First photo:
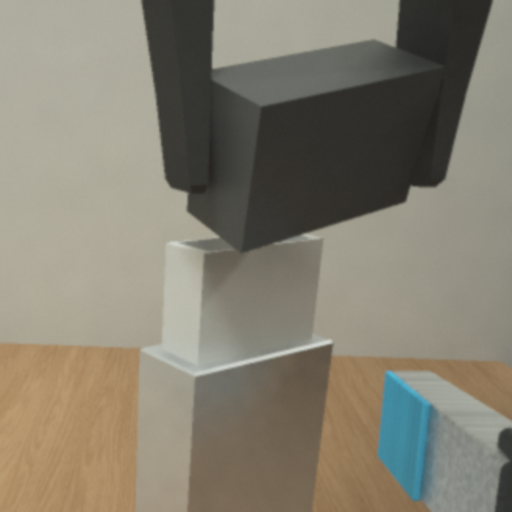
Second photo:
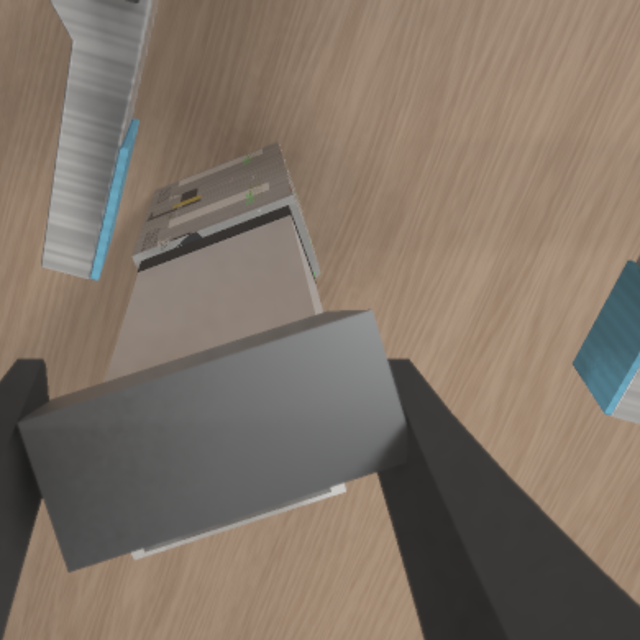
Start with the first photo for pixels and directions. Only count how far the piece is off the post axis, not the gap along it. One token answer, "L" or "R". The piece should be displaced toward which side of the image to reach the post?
L

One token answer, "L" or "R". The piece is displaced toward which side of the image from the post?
R

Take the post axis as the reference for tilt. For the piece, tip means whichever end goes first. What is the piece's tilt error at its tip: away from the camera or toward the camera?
The tip is off by 20° away from the camera.

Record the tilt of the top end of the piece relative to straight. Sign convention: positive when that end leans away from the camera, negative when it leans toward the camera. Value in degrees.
-20°

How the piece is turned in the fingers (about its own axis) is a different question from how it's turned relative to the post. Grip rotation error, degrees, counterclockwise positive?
+18°

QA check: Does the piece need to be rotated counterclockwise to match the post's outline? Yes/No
Yes

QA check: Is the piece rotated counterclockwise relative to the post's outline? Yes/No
No

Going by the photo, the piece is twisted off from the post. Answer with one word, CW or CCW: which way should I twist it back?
CCW

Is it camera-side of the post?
Yes.

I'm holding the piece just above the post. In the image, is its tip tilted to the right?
No

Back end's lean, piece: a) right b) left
a
